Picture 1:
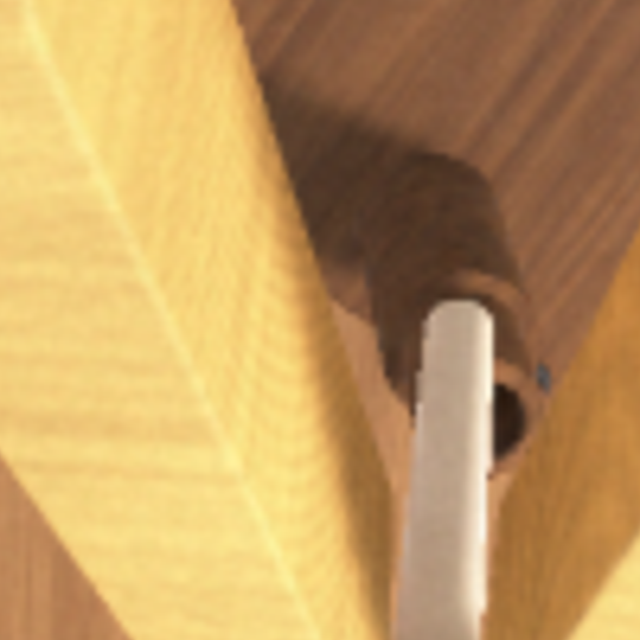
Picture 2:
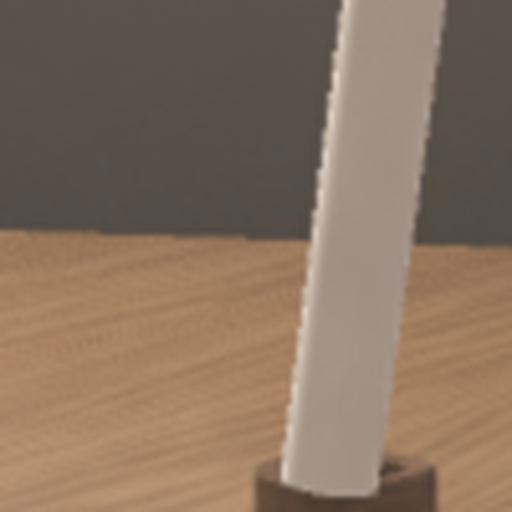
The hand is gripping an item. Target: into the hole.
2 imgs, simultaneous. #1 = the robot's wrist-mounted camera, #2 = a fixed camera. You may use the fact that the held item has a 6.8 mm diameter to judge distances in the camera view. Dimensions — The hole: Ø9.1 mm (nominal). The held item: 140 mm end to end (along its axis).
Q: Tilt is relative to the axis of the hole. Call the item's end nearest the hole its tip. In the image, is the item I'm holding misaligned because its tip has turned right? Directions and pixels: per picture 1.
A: Yes
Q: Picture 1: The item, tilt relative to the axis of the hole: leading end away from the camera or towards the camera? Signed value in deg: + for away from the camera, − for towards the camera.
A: 3
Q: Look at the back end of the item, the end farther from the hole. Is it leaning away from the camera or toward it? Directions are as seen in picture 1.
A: Toward it
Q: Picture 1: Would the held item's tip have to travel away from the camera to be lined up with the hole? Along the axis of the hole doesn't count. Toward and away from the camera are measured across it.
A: yes
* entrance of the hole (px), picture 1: (481, 423)
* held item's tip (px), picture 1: (459, 332)
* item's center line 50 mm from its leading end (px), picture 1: (438, 610)
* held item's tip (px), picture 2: (329, 483)
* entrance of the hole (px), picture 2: (345, 465)
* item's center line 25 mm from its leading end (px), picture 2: (376, 131)
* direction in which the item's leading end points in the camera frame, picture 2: [-0.11, 0.97, 0.23]
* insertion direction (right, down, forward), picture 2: [0.02, 0.99, 0.17]
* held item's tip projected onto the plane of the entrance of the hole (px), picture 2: (329, 492)
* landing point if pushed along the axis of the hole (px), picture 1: (458, 329)
